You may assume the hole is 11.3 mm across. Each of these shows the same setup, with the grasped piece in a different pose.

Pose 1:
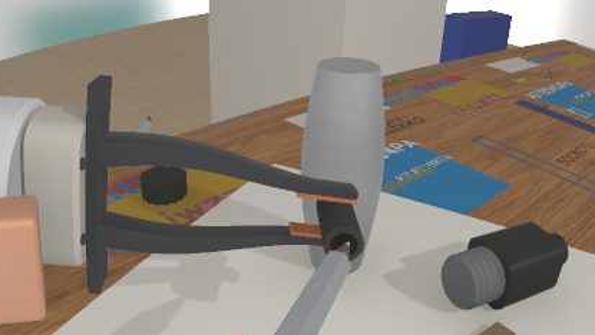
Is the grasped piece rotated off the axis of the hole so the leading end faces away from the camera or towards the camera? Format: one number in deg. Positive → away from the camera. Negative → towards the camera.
14
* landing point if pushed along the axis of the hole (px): (347, 238)
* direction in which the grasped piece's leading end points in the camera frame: [0.19, -0.36, 0.91]
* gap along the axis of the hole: 3.5 mm

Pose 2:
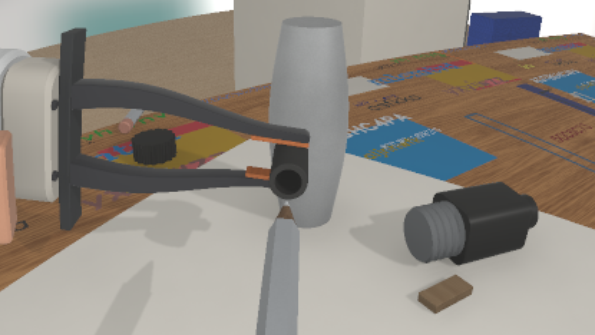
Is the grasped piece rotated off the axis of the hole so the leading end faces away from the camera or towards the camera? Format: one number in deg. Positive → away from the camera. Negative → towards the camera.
0
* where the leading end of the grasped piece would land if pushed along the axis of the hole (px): (288, 182)
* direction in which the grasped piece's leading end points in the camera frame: [-0.06, -0.53, 0.85]
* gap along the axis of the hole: 20.2 mm

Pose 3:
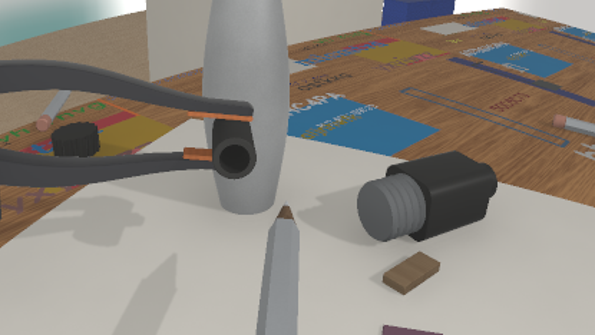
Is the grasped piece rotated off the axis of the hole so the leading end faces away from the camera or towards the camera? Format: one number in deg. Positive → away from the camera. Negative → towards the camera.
2
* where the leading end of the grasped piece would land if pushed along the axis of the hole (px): (286, 202)
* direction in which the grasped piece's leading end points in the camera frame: [-0.06, -0.53, 0.85]
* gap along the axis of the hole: 0.2 mm

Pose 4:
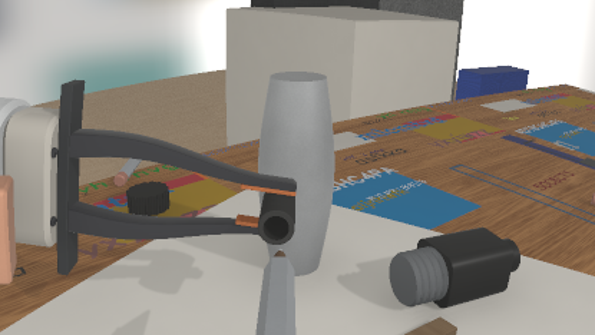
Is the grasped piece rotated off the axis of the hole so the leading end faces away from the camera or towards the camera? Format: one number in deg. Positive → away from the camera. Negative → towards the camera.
6
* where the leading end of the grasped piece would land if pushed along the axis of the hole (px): (282, 228)
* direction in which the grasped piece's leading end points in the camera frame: [-0.09, -0.33, 0.94]
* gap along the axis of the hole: 23.8 mm

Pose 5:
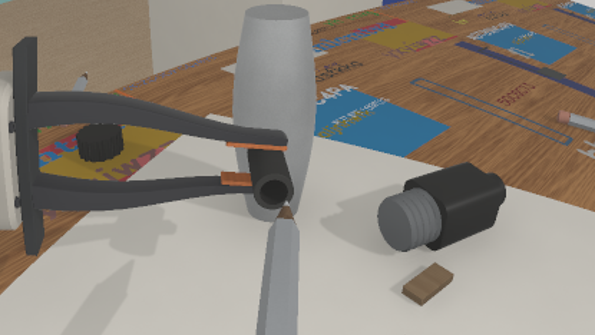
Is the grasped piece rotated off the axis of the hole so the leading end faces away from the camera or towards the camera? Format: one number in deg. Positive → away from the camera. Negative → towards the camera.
7
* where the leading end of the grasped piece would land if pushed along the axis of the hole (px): (283, 190)
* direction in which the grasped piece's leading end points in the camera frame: [-0.06, -0.53, 0.85]
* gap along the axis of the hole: 10.0 mm

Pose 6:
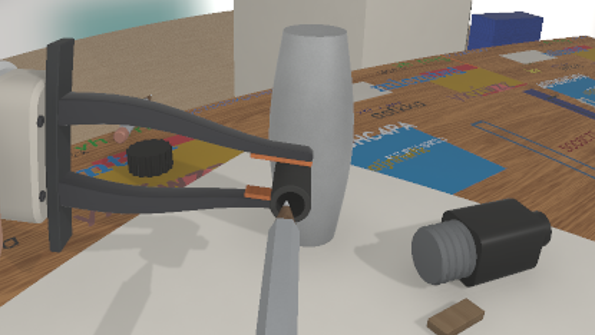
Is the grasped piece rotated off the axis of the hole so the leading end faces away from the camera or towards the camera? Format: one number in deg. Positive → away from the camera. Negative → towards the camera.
0
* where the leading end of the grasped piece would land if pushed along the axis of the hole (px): (286, 200)
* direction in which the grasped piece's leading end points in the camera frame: [-0.06, -0.53, 0.85]
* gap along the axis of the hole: 1.9 mm

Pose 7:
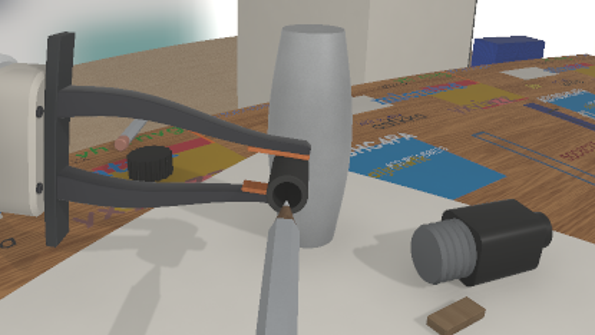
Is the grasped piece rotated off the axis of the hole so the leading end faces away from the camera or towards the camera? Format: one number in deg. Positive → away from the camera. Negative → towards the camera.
-3
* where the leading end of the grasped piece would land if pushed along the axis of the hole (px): (286, 200)
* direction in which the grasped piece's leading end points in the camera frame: [-0.06, -0.53, 0.85]
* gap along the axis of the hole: 1.9 mm

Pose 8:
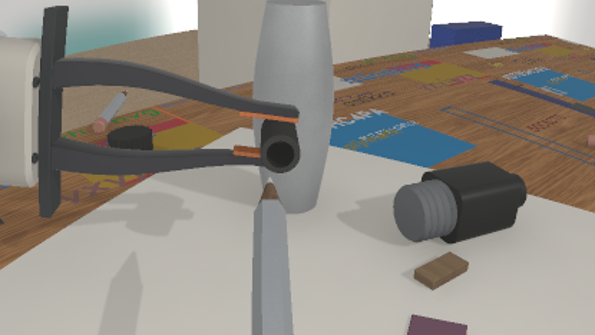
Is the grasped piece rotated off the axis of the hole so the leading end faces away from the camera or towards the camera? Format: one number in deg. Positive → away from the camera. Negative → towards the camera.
-8
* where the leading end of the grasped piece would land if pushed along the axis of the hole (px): (269, 162)
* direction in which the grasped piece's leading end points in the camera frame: [-0.12, -0.62, 0.78]
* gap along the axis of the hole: 18.6 mm
